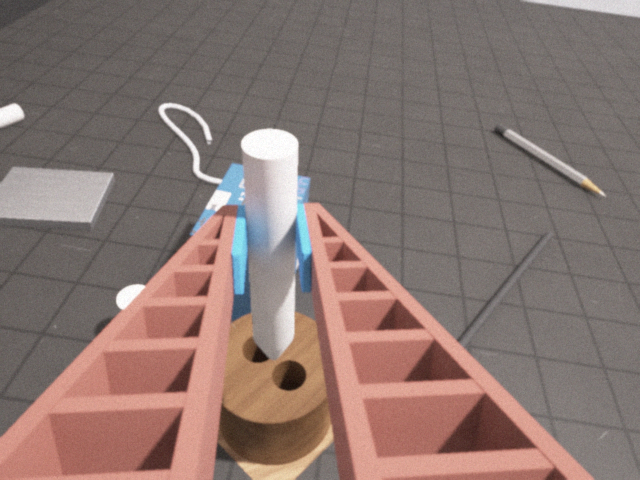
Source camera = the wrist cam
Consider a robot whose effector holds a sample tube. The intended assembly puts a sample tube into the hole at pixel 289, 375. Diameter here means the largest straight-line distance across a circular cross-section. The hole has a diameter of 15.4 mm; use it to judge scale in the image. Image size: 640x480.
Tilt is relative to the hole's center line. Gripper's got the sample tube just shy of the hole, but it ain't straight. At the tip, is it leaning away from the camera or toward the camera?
Toward
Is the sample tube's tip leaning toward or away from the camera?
It's leaning toward the camera.
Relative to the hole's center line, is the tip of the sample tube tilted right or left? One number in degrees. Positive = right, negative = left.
-1
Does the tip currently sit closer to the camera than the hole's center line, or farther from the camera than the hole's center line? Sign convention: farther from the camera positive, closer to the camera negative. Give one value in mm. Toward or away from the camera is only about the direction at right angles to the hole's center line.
-15.0
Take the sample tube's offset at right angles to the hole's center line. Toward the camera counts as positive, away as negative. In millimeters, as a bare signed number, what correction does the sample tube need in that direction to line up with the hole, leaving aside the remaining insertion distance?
-15.0
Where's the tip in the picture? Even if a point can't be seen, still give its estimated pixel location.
(273, 356)
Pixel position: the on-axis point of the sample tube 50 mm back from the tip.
(272, 258)
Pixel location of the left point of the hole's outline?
(271, 376)
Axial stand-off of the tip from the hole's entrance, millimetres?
39.5 mm
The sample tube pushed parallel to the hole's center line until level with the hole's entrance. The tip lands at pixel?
(276, 407)
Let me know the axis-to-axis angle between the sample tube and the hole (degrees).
4 deg
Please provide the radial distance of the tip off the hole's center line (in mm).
16.1 mm
